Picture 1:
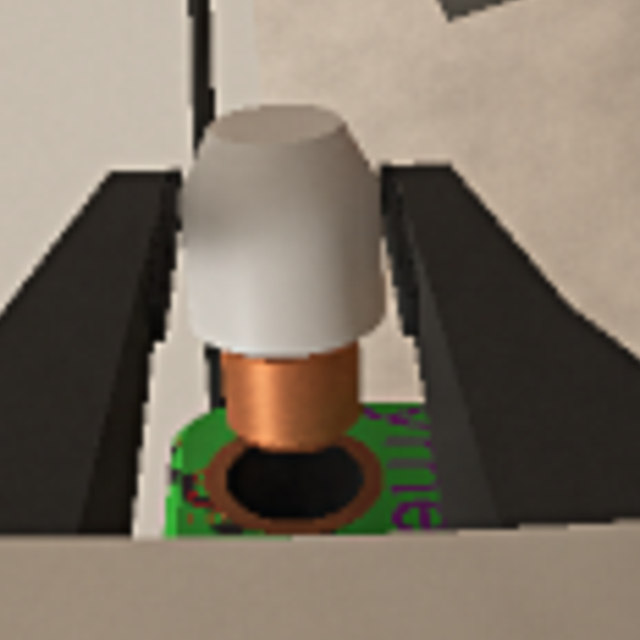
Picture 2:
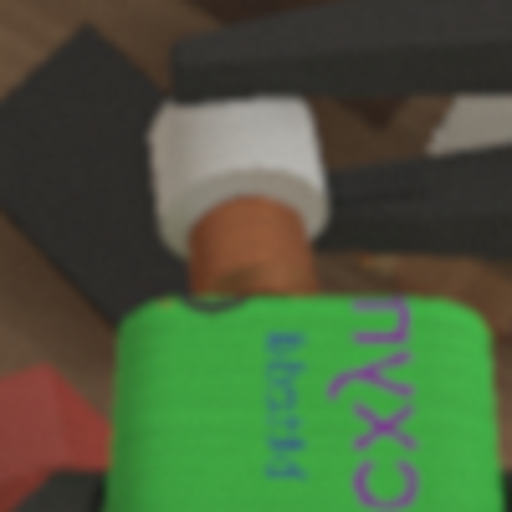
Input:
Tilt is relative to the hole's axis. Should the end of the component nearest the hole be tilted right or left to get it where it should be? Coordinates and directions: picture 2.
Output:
left

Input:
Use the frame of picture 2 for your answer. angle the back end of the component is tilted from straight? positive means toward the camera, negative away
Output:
+2°
